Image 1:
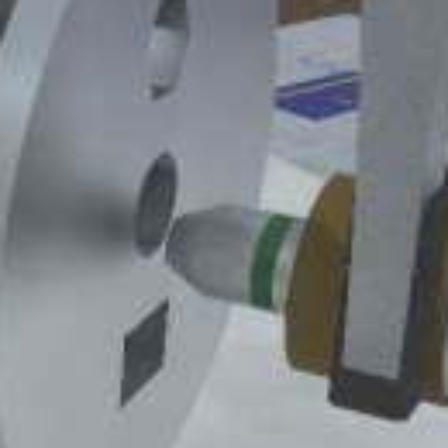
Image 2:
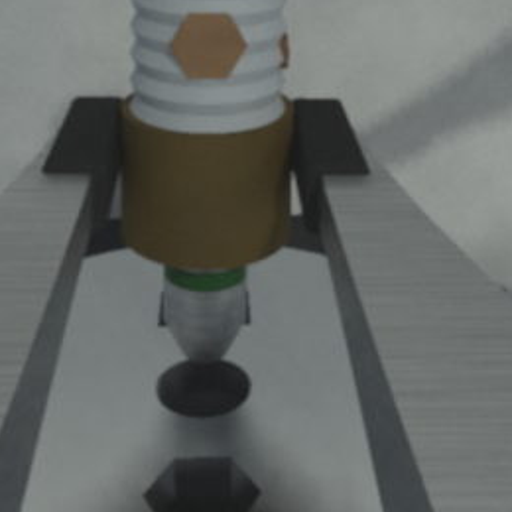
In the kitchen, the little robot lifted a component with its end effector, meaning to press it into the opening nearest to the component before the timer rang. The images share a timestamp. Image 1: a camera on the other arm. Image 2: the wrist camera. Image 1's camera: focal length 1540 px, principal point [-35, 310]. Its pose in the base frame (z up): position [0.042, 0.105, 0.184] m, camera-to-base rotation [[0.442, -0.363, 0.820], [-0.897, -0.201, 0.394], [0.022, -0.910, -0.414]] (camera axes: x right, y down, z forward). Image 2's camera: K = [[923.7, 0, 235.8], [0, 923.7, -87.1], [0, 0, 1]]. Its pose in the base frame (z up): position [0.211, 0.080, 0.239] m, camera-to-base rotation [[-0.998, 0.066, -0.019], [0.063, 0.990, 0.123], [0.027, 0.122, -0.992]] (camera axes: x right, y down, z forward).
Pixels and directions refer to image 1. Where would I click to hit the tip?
[175, 241]

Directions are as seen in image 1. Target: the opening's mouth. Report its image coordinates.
[156, 205]

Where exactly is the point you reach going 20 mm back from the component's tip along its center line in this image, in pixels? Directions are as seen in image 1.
[328, 274]

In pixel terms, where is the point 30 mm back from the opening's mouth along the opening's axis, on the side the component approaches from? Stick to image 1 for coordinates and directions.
[391, 253]

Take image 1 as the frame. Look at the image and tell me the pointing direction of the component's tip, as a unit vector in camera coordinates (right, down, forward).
[-0.86, -0.22, 0.46]

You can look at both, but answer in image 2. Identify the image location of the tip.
[204, 349]

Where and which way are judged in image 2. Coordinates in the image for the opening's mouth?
[203, 386]

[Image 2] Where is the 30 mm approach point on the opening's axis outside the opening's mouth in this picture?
[200, 185]

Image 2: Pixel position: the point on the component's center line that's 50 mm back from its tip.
[208, 17]

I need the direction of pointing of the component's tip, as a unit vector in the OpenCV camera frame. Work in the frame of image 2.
[-0.02, 0.99, 0.13]

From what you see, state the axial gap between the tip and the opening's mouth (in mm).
3.0 mm

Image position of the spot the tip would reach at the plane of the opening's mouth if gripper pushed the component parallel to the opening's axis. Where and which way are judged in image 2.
[204, 368]

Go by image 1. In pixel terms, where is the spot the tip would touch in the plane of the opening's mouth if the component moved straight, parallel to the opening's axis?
[153, 236]

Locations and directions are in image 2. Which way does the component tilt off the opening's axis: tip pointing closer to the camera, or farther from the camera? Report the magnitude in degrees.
farther, 1 deg

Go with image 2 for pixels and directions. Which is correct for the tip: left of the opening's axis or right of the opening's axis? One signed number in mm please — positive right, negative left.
0.2

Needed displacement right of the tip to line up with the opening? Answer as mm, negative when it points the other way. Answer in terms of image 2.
-0.2

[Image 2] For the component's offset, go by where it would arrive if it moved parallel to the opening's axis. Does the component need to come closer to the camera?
Yes.

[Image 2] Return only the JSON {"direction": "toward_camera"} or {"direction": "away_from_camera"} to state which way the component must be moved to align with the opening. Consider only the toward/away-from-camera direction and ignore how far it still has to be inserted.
{"direction": "toward_camera"}

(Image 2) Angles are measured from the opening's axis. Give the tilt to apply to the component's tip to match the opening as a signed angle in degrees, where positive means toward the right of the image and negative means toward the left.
+2°

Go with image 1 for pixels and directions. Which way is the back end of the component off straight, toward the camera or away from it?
Toward the camera, by 2°.

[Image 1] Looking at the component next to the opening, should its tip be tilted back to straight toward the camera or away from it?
Its tip should be tilted back toward the camera.
